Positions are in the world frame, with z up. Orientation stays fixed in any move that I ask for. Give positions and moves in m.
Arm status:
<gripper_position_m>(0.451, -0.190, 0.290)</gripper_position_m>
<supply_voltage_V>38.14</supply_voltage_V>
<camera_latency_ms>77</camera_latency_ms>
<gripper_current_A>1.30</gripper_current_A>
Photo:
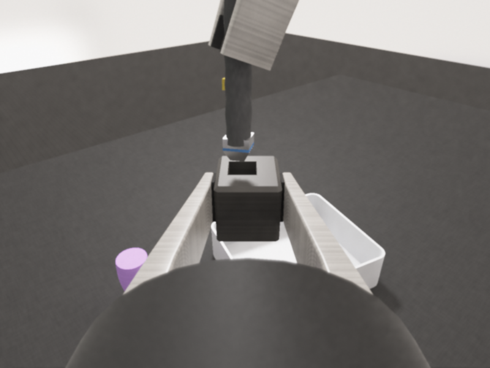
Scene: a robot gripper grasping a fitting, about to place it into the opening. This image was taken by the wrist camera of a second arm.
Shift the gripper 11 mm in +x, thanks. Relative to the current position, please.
(0.011, 0.000, 0.000)
